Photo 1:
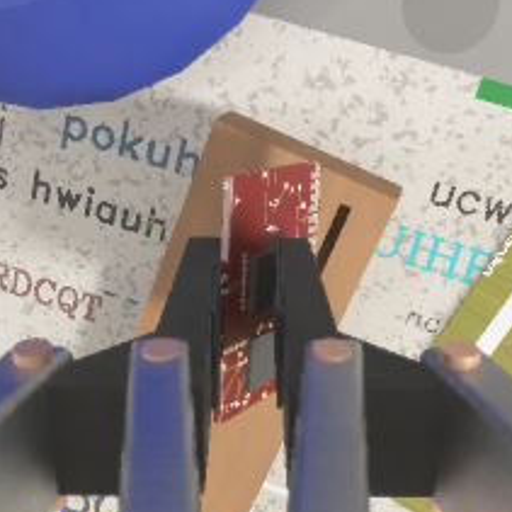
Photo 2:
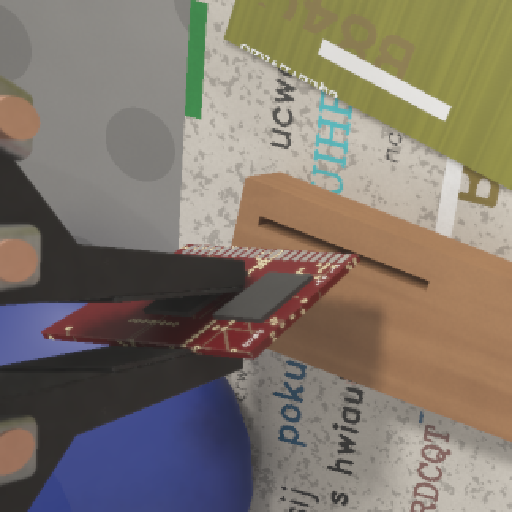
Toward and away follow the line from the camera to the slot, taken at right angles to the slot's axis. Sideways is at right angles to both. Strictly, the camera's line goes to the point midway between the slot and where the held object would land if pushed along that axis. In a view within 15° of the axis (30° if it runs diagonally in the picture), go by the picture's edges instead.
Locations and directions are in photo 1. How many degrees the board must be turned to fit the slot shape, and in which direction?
21° clockwise
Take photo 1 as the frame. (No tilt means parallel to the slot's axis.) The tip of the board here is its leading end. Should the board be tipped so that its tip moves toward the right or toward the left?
Its tip should move toward the left.
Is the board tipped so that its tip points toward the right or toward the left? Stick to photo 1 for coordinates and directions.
Its tip points toward the right.
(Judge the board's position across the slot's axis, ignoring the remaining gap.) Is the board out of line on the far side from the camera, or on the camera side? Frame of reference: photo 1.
On the camera side, 9.6 mm.
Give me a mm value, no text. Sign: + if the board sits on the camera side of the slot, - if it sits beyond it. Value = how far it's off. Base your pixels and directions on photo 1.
9.6
